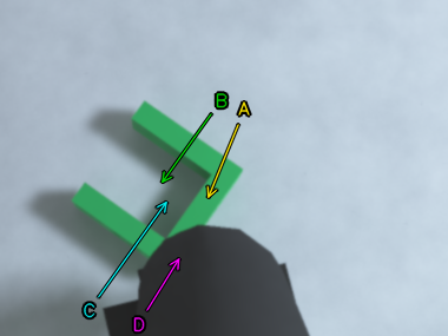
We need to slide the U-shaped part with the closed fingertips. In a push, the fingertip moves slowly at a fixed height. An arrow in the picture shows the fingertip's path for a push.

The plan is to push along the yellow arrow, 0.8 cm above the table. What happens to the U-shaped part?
It slides, and turns clockwise by about 15° (seen from above).
